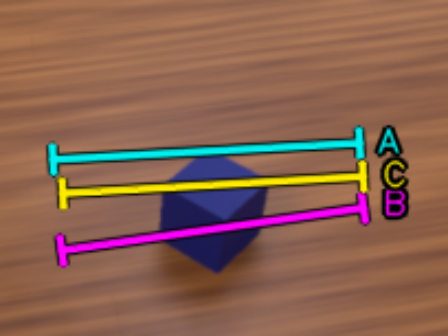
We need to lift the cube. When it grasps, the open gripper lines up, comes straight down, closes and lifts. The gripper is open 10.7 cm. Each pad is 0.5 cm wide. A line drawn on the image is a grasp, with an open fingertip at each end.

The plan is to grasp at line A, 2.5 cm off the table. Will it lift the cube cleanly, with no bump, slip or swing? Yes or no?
No
